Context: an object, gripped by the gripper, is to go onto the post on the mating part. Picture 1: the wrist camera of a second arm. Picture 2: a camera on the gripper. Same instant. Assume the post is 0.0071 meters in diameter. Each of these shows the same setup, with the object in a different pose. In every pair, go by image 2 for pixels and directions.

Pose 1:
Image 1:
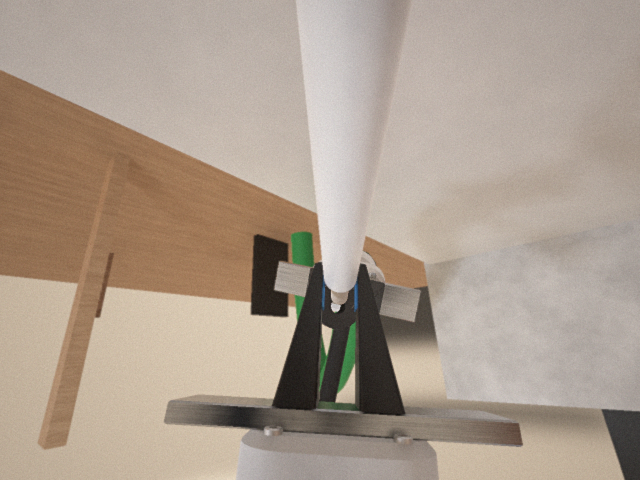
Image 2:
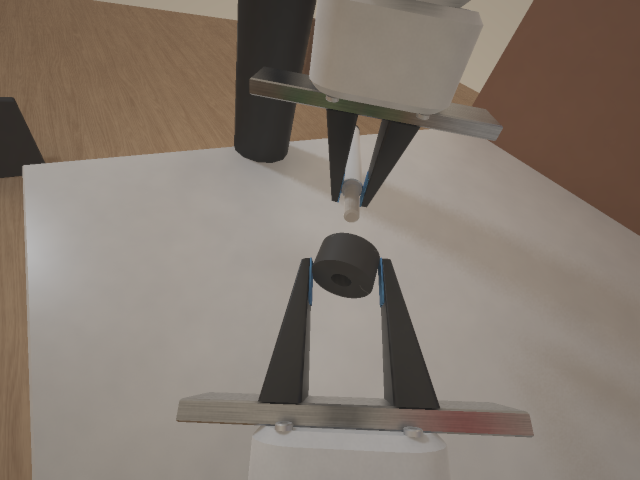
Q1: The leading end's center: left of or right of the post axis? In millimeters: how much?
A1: 0.5 mm left

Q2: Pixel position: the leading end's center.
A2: [350, 253]

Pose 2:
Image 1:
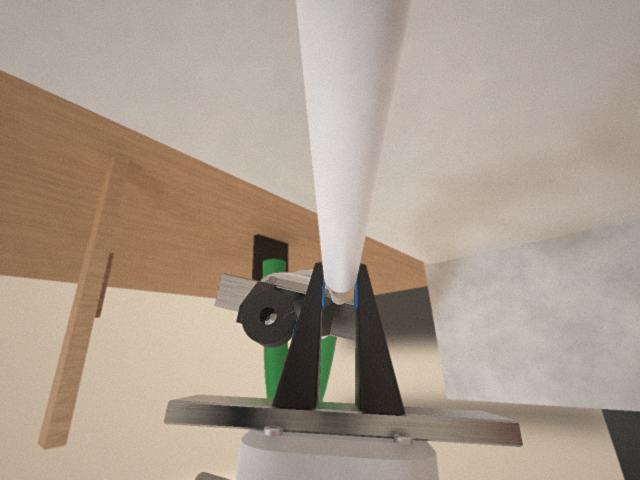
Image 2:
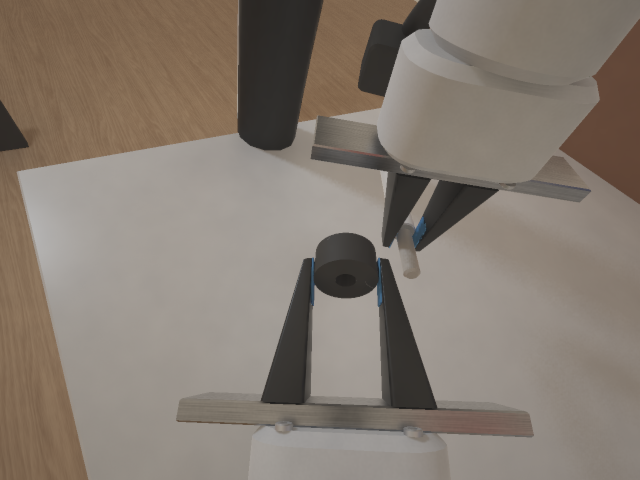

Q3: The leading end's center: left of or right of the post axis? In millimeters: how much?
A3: 25.2 mm left

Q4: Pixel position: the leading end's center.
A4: [345, 253]
